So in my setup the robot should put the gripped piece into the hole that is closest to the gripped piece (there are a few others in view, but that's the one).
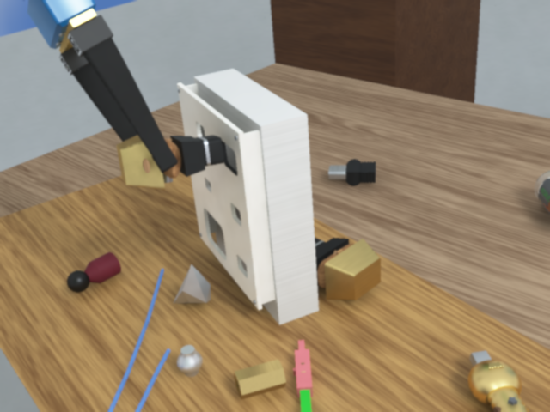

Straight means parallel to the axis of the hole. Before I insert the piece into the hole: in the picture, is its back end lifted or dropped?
Lifted

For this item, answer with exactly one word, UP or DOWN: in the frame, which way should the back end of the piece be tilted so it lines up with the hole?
DOWN

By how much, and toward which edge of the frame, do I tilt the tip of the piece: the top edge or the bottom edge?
5.1° toward the top edge

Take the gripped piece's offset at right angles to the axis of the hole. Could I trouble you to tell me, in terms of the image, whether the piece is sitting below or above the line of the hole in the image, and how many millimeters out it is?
Above, 9.7 mm

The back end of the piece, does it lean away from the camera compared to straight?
Yes

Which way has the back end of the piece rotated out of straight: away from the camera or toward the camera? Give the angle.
Away from the camera, 5.5°
